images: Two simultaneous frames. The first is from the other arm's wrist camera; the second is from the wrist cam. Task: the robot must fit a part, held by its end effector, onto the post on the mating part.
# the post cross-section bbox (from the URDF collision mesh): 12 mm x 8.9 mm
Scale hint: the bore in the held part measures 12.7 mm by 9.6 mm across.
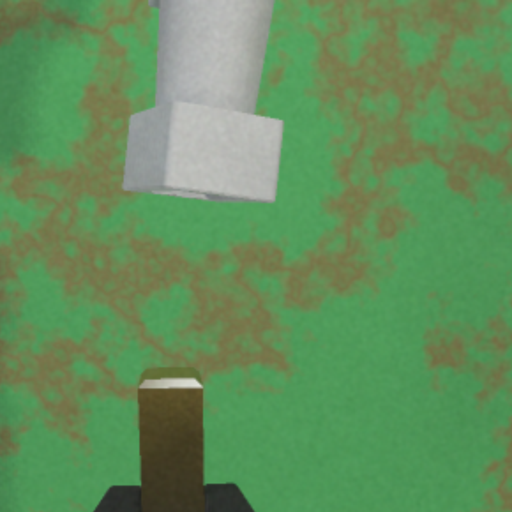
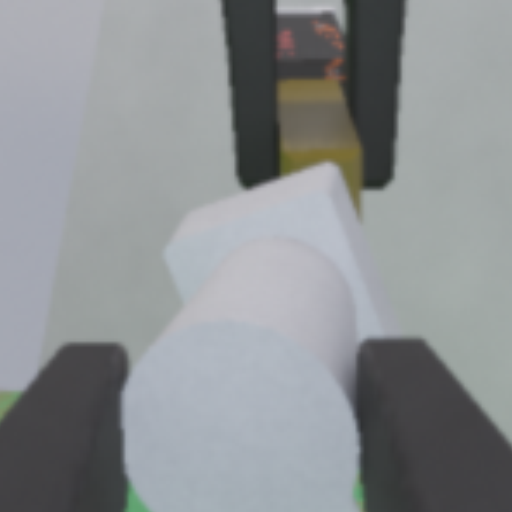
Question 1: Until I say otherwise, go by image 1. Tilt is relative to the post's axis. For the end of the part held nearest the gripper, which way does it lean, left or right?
right
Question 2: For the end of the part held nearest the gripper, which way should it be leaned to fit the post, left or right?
left
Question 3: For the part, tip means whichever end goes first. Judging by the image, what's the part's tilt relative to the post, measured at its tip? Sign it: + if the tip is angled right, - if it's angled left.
-7°
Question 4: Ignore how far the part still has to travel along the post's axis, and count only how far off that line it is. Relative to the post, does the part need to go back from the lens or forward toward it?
Forward toward the lens, 0.9 mm.
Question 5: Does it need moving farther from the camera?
No.
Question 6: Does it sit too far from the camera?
Yes.
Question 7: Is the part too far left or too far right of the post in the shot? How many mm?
Right, 4.1 mm
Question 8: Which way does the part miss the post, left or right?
right
